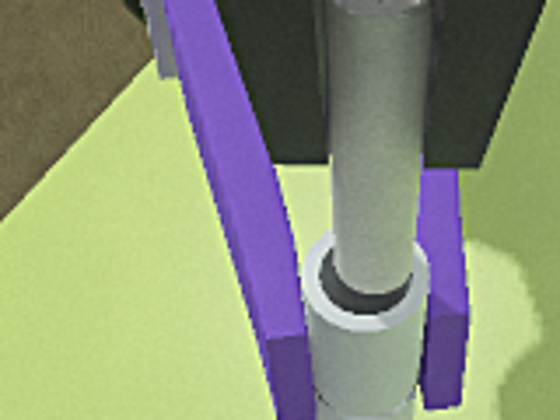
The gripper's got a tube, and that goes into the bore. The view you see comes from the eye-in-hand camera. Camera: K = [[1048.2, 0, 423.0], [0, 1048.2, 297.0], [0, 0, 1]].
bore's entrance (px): (365, 274)
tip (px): (374, 259)
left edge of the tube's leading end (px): (334, 259)
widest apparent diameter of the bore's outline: 93 px
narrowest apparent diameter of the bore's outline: 80 px
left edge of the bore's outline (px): (319, 273)
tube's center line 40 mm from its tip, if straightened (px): (378, 22)
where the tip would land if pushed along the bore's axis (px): (373, 264)
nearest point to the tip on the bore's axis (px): (365, 269)
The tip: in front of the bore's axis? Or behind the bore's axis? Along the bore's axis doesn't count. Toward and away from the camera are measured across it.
behind
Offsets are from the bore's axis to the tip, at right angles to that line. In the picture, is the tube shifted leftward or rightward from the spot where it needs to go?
It's shifted rightward.
